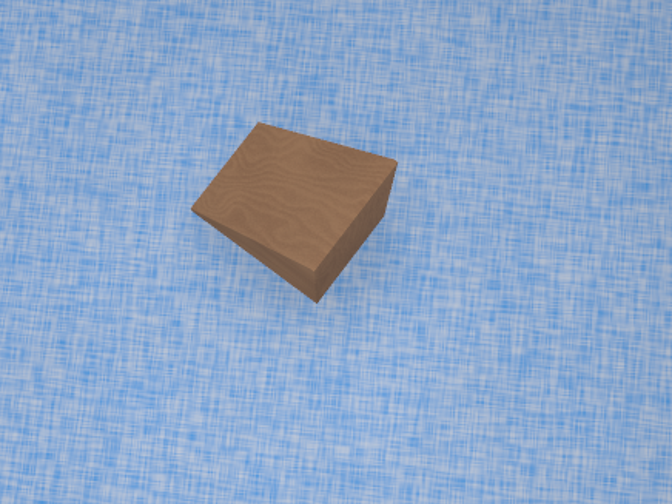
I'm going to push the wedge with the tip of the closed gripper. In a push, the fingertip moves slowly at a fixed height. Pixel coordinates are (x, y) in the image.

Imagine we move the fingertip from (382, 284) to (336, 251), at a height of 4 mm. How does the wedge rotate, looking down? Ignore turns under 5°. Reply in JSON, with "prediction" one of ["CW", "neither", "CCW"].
{"prediction": "neither"}
